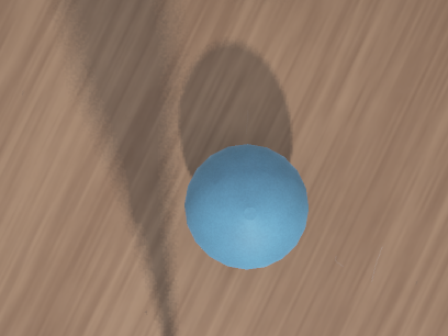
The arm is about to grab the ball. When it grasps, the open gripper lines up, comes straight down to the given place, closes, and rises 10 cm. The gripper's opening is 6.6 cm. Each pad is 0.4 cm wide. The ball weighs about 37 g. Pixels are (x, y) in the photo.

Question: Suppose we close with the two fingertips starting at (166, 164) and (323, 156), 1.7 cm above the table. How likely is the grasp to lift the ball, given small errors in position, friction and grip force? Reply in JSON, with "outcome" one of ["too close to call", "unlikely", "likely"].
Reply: {"outcome": "too close to call"}
